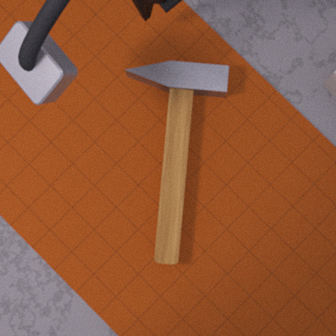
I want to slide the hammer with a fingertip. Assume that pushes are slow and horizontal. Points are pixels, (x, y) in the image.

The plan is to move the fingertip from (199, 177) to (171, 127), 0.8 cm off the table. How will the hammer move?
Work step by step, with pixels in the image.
In the image, it goes mostly up.
The center of mass is at (185, 88).
The push's line passes left of the center of mass.
Pushing up, left of the center of mass, turns it clockwise.
Answer: It slides, and turns clockwise by about 20° (seen from above).
